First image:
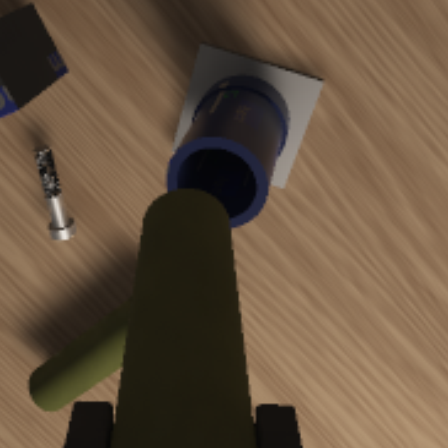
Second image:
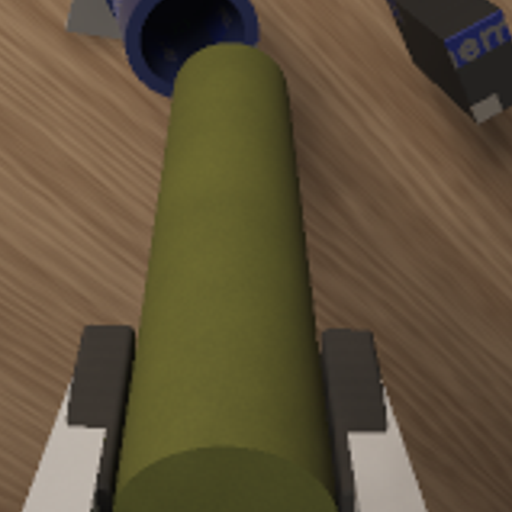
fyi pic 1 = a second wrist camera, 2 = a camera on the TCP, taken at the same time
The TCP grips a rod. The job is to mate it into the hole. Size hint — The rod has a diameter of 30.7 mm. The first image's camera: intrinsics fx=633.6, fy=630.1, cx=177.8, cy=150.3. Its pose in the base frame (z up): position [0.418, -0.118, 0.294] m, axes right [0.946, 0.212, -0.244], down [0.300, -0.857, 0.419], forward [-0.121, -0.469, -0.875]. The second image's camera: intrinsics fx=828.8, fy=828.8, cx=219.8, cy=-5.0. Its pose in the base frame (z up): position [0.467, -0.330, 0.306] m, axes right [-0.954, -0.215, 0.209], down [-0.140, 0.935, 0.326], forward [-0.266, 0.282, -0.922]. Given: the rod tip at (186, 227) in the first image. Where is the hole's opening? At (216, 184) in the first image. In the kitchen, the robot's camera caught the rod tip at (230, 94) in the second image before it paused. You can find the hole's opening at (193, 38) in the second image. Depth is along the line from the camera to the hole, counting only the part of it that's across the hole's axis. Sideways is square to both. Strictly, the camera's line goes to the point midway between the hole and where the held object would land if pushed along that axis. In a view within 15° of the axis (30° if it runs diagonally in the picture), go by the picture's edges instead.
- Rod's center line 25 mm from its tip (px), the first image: (185, 267)
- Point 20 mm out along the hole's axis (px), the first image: (205, 209)
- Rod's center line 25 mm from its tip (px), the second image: (230, 146)
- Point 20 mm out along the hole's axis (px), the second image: (205, 64)
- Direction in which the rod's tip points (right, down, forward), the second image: [0.02, -0.38, 0.92]
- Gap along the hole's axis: 36.5 mm
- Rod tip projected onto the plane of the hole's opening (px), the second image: (204, 42)
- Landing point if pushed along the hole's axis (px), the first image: (207, 179)

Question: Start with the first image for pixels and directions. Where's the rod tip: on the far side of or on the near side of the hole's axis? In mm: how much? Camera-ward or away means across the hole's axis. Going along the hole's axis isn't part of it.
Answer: 0.5 mm to the near side

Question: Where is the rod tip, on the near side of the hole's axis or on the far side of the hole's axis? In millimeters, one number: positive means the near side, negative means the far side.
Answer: 0.5

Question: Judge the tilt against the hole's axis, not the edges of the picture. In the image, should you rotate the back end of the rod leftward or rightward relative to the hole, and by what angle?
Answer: Leftward, 11°

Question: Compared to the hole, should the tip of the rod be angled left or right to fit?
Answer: Right.

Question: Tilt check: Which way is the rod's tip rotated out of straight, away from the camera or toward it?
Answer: The tip is rotated 7° away from the camera.

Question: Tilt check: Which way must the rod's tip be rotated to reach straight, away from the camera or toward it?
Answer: The tip must be rotated 7° toward the camera.

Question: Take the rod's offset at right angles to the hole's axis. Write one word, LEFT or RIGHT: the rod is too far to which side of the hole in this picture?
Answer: LEFT
